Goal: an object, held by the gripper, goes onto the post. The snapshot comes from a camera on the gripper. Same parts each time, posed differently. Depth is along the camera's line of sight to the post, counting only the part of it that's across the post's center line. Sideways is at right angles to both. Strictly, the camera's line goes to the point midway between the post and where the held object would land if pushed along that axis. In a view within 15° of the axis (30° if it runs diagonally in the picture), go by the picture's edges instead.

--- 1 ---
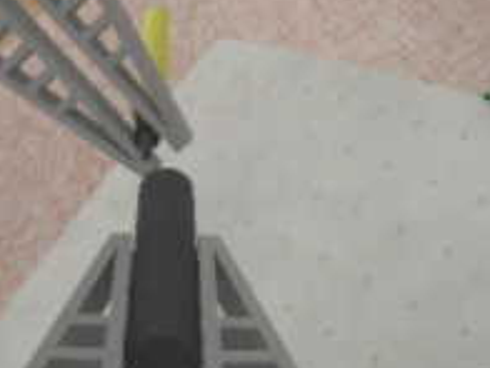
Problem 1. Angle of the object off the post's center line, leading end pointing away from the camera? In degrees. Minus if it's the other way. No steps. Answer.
0
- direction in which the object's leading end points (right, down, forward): [0.02, -0.52, 0.86]

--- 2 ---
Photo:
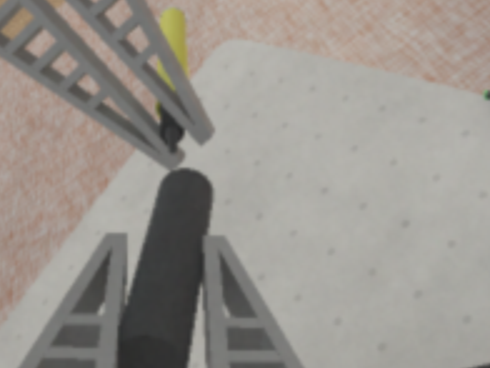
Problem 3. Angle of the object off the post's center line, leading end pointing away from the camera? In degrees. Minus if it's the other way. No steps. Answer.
0
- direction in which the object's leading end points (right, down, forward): [0.13, -0.51, 0.85]

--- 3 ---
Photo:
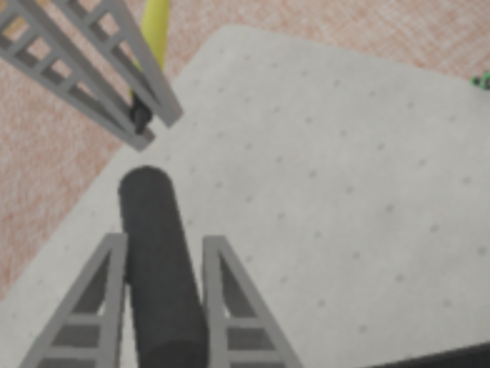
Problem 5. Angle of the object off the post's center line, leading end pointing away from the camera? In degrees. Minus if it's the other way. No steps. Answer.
1
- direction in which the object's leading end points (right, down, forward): [-0.10, -0.53, 0.84]

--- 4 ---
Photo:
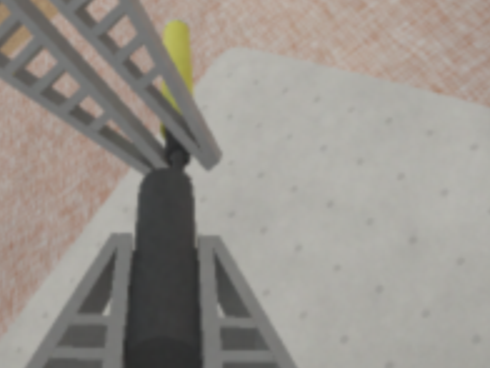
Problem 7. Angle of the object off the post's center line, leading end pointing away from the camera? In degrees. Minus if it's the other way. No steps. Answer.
0
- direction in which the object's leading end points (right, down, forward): [0.02, -0.52, 0.86]

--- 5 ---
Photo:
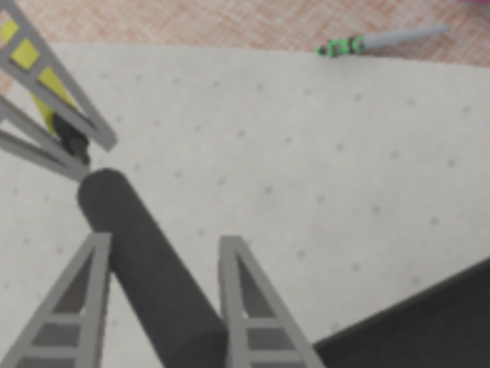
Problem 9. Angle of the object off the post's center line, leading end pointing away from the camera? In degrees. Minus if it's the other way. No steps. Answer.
-2
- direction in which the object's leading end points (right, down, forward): [-0.32, -0.50, 0.80]

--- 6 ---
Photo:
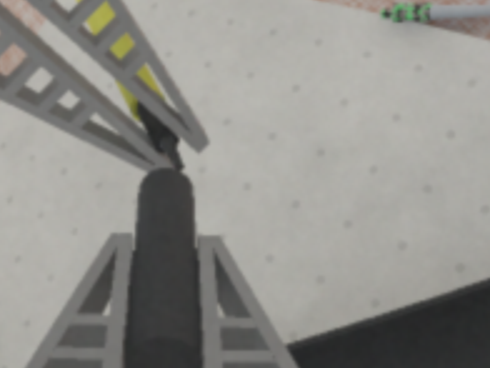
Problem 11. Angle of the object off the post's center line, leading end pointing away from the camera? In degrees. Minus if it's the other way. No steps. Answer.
15
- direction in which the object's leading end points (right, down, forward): [0.02, -0.52, 0.86]

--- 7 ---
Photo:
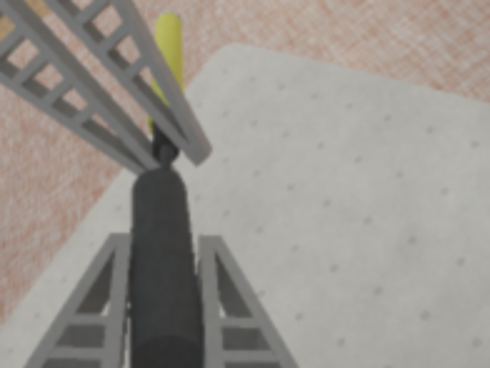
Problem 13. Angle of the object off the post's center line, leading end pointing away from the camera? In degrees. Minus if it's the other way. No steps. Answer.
0
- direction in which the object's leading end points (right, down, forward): [-0.02, -0.51, 0.86]

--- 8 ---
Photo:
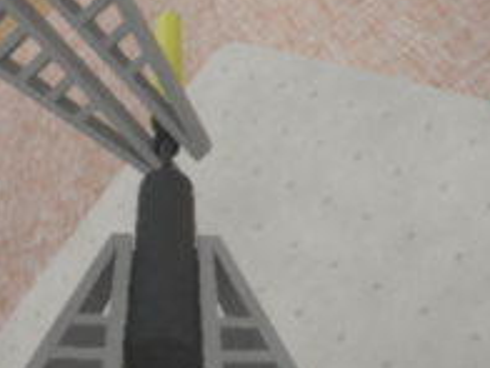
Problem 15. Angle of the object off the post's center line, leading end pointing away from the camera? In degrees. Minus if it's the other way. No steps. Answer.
0
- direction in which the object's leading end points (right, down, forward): [0.02, -0.52, 0.86]
